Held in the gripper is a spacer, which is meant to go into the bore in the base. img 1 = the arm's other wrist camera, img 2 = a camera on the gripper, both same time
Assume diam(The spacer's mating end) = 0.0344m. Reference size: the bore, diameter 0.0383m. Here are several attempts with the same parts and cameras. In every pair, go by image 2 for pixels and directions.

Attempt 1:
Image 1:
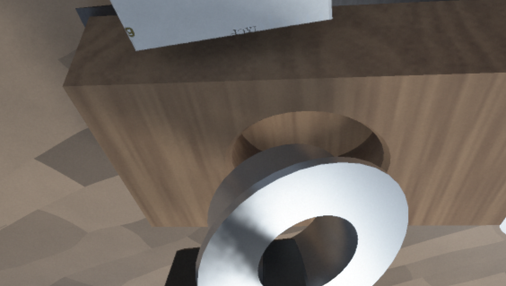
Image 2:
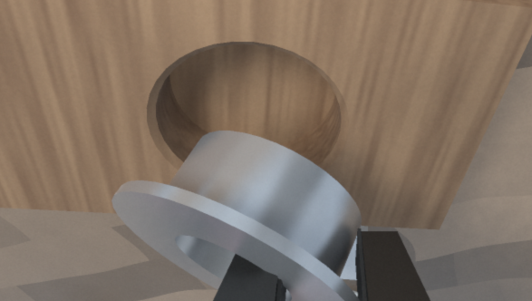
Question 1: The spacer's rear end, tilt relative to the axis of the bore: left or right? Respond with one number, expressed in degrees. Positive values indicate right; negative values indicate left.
-23
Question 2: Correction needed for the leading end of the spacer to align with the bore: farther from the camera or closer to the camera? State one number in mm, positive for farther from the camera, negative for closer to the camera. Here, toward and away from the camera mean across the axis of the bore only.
-2.9
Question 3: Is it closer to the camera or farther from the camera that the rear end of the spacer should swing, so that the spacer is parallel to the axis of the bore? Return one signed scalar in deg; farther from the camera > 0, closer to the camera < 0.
-18
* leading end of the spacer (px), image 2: (276, 189)
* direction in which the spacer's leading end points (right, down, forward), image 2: [0.40, -0.75, 0.53]

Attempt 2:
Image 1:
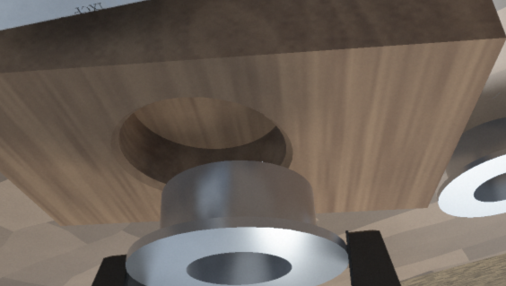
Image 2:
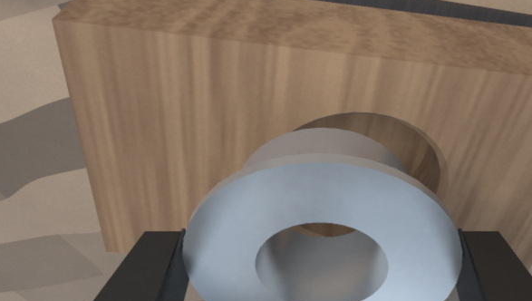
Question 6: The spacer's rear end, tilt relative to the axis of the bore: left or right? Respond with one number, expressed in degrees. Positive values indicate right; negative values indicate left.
-1
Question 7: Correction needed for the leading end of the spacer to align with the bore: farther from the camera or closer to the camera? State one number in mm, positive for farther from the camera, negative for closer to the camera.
6.4
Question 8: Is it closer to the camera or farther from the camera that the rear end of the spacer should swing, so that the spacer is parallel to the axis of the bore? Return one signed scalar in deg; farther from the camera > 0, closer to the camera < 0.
2
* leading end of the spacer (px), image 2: (323, 198)
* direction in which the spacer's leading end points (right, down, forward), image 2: [0.02, -0.57, 0.82]

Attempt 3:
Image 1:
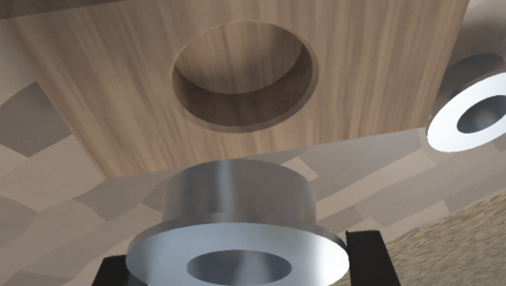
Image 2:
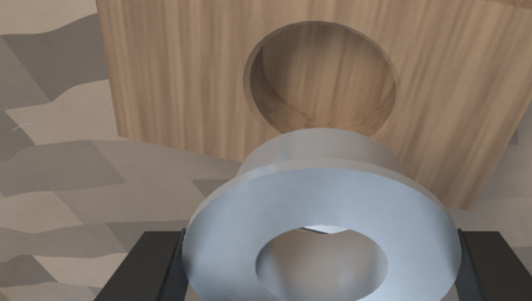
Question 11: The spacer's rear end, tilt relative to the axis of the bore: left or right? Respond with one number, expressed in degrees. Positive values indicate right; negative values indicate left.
8
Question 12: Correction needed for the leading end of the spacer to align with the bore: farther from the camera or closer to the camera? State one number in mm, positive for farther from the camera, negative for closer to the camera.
1.0
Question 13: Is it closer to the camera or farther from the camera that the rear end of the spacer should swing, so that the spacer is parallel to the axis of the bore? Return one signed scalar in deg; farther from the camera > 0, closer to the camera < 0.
2
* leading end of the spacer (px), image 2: (321, 196)
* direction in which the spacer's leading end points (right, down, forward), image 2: [0.00, -0.61, 0.80]

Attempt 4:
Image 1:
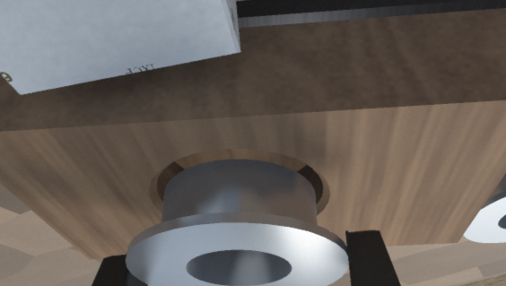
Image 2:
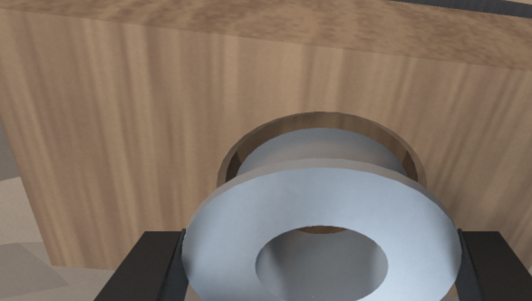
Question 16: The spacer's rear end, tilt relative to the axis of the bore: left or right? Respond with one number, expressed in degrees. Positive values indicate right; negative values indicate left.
0
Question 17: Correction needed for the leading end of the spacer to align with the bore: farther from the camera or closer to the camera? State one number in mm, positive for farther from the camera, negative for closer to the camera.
0.0
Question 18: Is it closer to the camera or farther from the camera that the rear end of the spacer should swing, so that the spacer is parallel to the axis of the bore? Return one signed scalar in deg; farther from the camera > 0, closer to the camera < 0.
0
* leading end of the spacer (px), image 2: (321, 196)
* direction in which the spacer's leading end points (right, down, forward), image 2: [0.00, -0.61, 0.80]

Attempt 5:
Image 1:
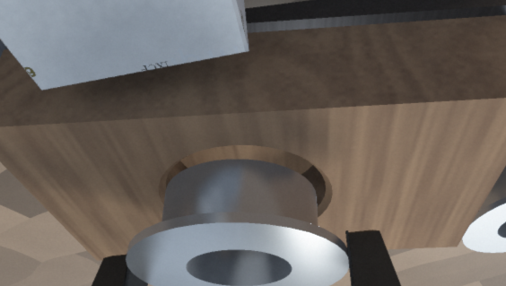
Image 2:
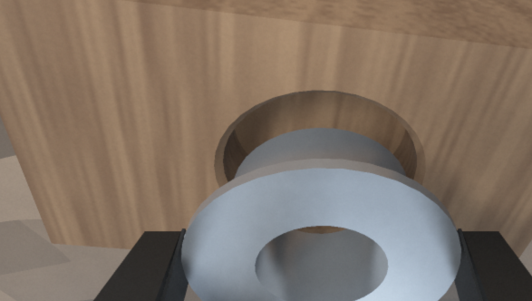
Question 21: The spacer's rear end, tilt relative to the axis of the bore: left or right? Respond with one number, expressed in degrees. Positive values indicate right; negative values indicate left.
1
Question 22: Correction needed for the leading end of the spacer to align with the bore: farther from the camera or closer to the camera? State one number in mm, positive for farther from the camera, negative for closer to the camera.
-3.4
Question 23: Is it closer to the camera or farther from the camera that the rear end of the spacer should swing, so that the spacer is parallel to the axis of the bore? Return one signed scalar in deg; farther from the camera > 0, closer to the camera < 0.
3
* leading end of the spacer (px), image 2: (320, 196)
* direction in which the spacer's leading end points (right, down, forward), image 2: [-0.01, -0.61, 0.79]
